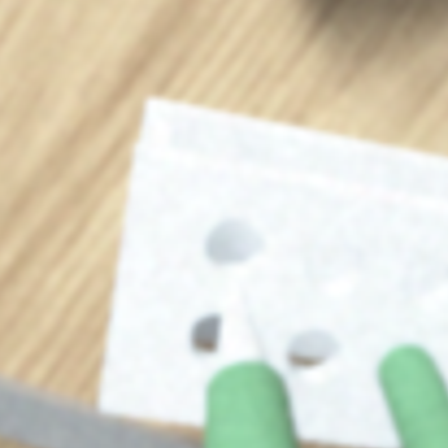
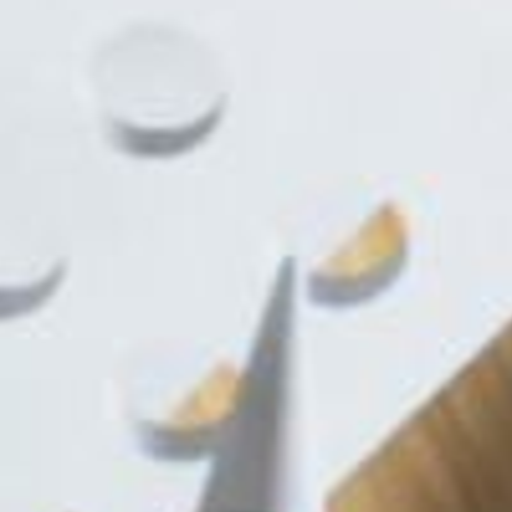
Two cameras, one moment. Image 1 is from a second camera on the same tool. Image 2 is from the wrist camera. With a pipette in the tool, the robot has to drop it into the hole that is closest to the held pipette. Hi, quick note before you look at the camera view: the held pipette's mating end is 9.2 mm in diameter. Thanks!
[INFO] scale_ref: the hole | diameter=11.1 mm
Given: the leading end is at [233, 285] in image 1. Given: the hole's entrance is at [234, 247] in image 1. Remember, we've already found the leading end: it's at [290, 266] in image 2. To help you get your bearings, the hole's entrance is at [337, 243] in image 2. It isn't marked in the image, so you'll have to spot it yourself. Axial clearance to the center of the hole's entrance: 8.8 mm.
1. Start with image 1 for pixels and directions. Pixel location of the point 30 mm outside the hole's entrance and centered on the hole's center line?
[239, 305]

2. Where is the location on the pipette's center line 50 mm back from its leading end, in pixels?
[249, 420]

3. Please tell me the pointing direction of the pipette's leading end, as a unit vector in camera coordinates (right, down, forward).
[-0.16, -0.43, 0.89]

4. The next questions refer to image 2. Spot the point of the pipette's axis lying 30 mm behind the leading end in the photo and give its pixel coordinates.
[262, 485]

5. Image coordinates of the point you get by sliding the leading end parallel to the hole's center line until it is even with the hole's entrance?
[293, 213]

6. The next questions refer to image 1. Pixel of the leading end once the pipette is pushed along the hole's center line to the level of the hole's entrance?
[232, 268]

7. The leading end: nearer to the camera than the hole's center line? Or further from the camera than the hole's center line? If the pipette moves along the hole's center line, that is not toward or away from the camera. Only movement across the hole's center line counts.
further

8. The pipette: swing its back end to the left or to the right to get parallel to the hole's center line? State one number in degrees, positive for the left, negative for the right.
+1

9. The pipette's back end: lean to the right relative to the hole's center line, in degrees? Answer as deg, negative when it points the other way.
+1

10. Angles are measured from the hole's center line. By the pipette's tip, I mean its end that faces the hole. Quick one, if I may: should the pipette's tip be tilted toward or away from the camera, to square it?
Away

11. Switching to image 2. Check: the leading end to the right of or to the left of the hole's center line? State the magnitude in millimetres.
left, 3.4 mm

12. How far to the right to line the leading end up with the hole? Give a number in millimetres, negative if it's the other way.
+3.4

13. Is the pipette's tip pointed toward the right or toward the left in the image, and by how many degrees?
Toward the right, 2°

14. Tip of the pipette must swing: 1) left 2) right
1

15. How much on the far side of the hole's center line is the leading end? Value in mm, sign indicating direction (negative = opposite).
-2.4

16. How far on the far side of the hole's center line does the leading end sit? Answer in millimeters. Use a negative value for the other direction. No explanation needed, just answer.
-2.4
